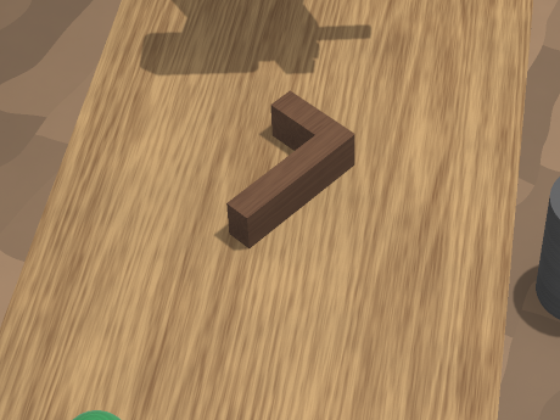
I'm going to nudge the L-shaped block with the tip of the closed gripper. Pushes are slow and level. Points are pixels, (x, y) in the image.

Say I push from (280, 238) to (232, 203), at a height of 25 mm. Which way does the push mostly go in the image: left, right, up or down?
left

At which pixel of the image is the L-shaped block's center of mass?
(295, 166)

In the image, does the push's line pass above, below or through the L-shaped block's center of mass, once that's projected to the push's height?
Below it

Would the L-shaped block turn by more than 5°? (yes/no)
yes
